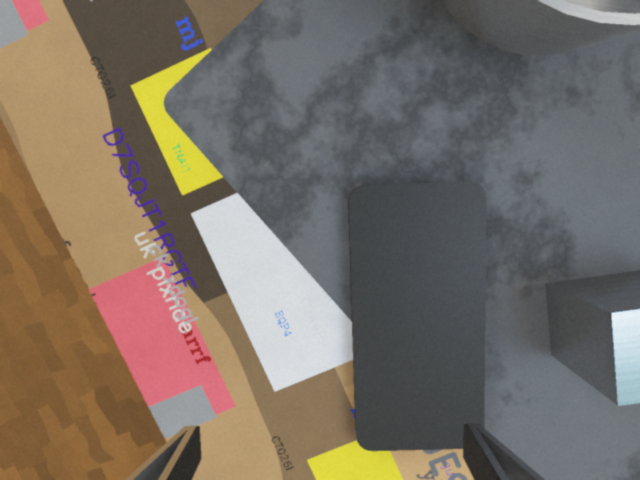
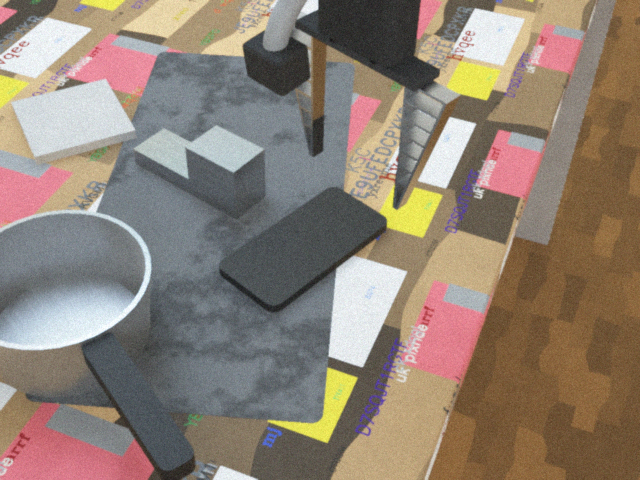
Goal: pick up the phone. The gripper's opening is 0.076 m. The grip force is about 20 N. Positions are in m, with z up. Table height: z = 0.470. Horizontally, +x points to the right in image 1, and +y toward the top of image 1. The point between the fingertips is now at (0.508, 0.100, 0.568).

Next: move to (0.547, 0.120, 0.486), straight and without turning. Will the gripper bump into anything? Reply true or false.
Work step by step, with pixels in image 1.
Path of the gripper's tip: (331, 441) to (411, 298)
Height above the table: 0.098 m to 0.016 m
Nothing is in the way.
Answer: false
